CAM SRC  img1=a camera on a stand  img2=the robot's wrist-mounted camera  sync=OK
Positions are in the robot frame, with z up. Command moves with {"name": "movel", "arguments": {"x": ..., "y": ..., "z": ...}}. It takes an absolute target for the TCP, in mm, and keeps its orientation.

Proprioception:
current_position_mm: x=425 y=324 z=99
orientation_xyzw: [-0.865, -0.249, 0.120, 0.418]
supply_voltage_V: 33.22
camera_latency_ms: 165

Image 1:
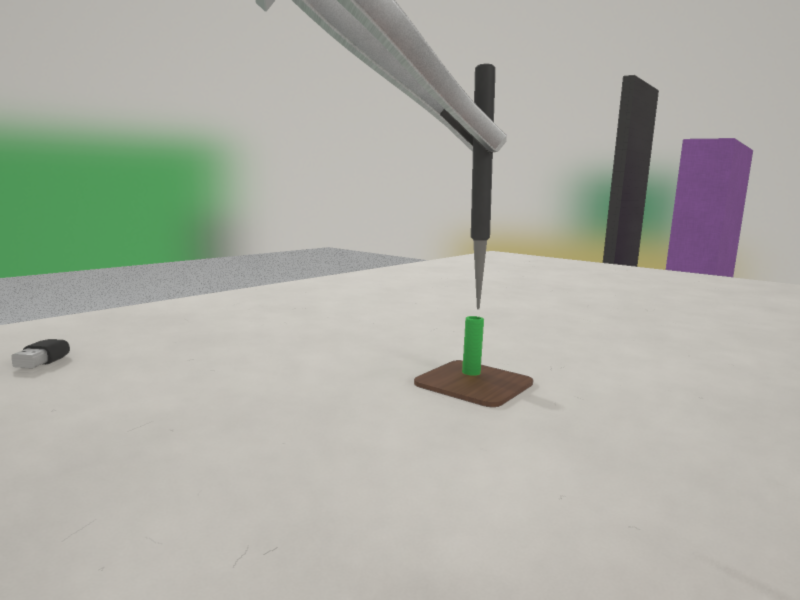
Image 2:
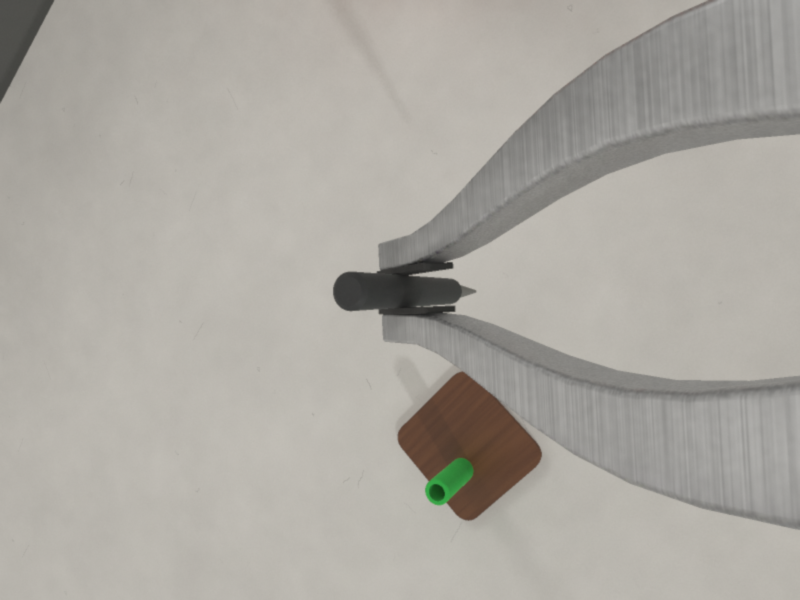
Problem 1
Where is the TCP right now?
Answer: x=425 y=324 z=99
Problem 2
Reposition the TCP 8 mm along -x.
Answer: {"name": "movel", "arguments": {"x": 417, "y": 324, "z": 99}}
